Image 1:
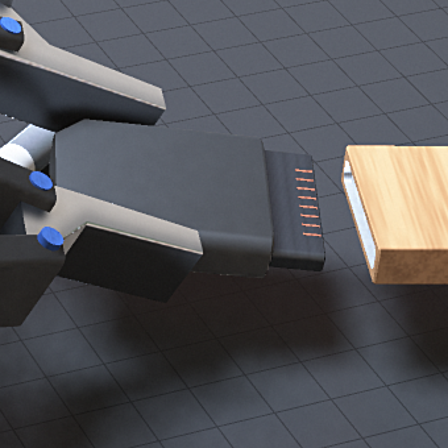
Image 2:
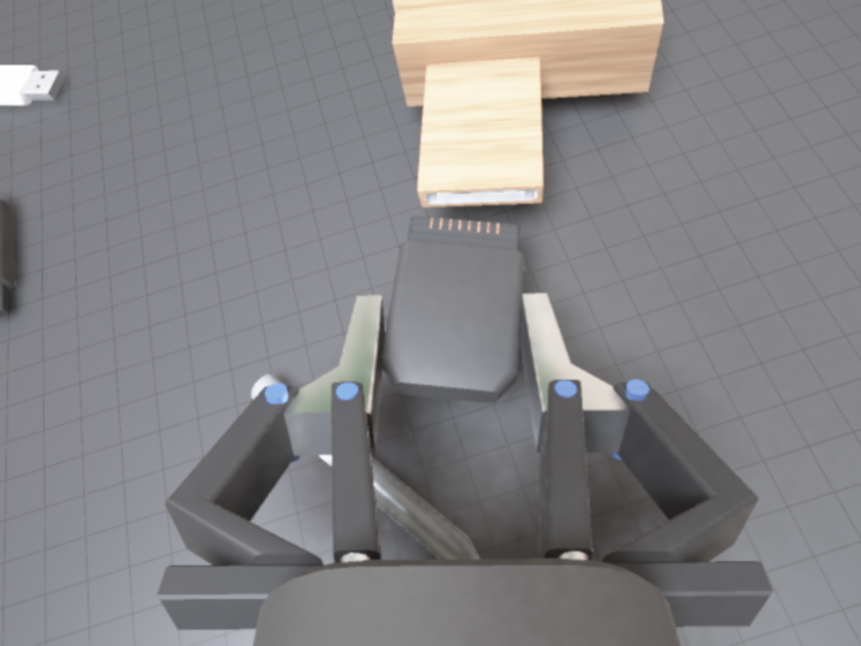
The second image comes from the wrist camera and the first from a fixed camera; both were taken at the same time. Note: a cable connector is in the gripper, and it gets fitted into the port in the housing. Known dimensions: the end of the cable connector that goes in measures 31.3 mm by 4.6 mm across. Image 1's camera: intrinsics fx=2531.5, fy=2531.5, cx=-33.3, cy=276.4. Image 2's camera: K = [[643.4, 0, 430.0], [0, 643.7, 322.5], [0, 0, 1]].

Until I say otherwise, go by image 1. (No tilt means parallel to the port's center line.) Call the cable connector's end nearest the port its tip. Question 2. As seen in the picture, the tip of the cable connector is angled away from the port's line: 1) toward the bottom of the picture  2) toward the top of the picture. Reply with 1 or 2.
1
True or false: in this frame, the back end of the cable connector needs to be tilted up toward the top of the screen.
False
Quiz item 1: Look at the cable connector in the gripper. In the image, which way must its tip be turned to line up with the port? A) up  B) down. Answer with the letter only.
A
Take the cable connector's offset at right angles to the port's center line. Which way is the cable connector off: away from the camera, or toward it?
away
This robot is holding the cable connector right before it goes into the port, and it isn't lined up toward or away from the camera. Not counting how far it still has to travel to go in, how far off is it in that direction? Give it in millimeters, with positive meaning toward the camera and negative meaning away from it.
-5 mm
